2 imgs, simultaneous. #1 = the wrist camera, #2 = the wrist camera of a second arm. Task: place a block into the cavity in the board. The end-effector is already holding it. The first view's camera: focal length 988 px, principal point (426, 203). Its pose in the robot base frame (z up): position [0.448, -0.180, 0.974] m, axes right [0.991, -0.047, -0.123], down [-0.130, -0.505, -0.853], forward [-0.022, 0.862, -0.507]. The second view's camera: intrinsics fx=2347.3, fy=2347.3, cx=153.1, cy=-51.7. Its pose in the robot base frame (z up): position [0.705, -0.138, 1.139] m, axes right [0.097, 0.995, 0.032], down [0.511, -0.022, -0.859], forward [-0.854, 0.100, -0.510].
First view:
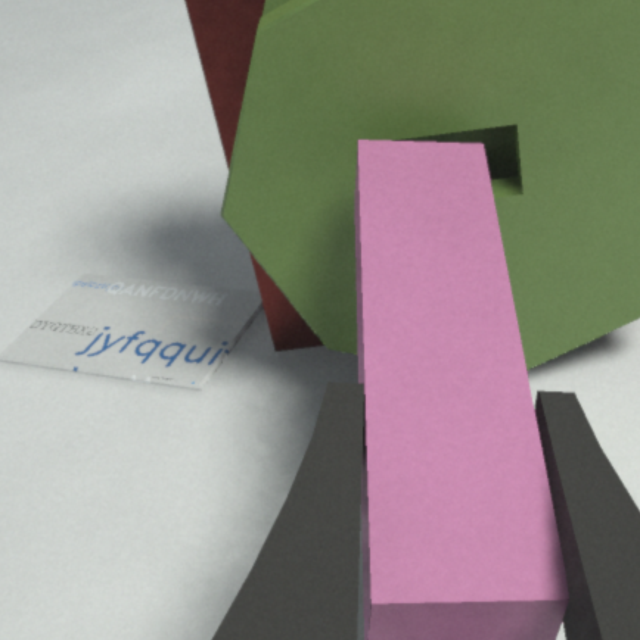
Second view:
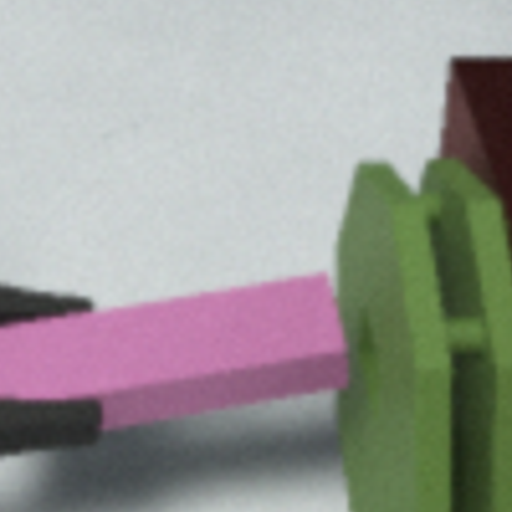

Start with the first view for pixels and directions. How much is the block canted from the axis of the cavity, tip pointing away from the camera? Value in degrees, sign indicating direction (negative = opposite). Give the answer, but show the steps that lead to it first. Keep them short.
If it were straight, the block would be seen about 29° from end-on
It's seen about 38° from end-on
Its back end leans 38 - 29 = 9° away from the camera, so its tip points toward the camera
Final answer: -9
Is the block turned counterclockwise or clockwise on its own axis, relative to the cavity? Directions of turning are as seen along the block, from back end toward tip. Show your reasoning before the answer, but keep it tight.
Across its tip, its midline runs from (356, 170) to (478, 173)
Matched to the cavity, that would run from (356, 180) to (478, 163)
So it's rolled about 12° clockwise
Final answer: Clockwise
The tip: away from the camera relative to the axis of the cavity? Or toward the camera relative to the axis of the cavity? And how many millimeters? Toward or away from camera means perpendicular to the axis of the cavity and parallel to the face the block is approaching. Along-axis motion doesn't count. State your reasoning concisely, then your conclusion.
The first view: tip at (417, 172), cavity at (457, 168)
The second view: tip at (338, 328), cavity at (369, 361)
Let g be the gap along the axis, d the offset away from the first view's camera, and s the offset to the right in the first view
s ≈ -4.8 mm
In the first view it looks -0.3 mm out along the axis: 0.48 g + 0.88 d + 0.04 s = -0.3
In the second view it looks 4.2 mm out along the axis: 0.98 g + 0.12 d - 0.14 s = 4.2
Solving: g = 3.9 mm, d = -2.2 mm
Final answer: Toward, 2.2 mm
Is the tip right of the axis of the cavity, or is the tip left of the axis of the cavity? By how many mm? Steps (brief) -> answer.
Tip at (417, 172), cavity at (457, 168)
Gap along the axis ≈ 3.9 mm
Pushed straight in, it lands at (416, 156)
Its miss has a component of 39.6 px left
Scale that way ≈ 8.24 px/mm
Offset = 39.6 / 8.24 = 4.8 mm
Final answer: Left, 4.8 mm
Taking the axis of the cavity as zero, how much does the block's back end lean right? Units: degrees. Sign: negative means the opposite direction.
0
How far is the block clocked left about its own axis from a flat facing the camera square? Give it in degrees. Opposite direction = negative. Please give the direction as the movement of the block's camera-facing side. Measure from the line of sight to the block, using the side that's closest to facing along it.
-10
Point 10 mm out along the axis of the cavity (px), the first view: (464, 210)
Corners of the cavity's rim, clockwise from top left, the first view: (389, 140), (517, 124), (523, 194), (400, 210)
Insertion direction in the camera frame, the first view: [-0.05, -0.51, 0.86]
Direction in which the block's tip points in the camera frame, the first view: [-0.07, -0.64, 0.76]
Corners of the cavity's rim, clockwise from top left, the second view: (362, 300), (382, 371), (376, 424), (357, 352)
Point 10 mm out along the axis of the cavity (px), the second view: (300, 364)
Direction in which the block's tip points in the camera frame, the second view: [0.99, -0.17, 0.02]
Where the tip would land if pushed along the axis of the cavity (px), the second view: (365, 327)
